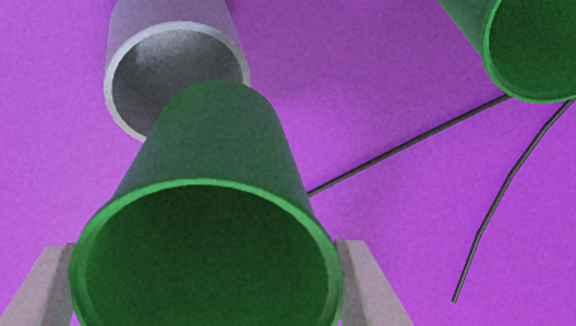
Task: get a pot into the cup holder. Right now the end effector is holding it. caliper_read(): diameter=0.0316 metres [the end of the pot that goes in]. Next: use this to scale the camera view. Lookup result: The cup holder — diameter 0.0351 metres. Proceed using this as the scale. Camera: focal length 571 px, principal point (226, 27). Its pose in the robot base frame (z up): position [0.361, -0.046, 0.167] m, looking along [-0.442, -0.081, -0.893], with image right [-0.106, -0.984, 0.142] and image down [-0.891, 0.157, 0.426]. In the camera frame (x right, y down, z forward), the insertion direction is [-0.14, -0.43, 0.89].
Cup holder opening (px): (178, 88)
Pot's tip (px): (219, 136)
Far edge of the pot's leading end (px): (227, 187)
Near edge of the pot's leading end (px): (211, 80)
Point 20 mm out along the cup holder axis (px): (184, 133)
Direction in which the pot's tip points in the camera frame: [0.04, -0.36, 0.93]
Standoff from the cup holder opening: 13.7 mm
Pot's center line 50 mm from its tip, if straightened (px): (257, 307)
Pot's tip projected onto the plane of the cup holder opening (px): (213, 106)
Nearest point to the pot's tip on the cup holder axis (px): (182, 117)
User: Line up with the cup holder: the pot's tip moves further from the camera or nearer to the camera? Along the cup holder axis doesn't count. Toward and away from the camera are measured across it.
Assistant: Nearer
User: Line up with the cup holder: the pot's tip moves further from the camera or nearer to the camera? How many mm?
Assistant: Nearer, 7.5 mm
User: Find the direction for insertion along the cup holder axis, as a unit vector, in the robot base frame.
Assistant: [0.00, 0.00, -1.00]
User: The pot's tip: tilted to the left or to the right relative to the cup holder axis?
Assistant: Right
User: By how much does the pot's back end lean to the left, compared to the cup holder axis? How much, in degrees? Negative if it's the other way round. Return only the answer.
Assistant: 10
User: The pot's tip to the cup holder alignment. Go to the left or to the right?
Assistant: Left
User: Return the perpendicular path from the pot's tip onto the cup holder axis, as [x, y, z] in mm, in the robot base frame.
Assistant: [7.3, 8.5, 0.0]
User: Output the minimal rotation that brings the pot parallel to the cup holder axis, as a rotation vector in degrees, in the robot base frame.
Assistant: [10, -5, 0]
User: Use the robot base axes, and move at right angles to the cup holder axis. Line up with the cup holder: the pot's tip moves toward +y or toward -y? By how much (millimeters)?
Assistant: +y, 8.5 mm
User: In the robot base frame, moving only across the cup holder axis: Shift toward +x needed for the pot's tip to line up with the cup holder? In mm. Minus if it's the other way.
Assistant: 7.3
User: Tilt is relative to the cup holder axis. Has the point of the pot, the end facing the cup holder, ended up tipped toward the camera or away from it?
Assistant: Away from it
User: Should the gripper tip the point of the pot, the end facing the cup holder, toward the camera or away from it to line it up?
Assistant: Toward the camera
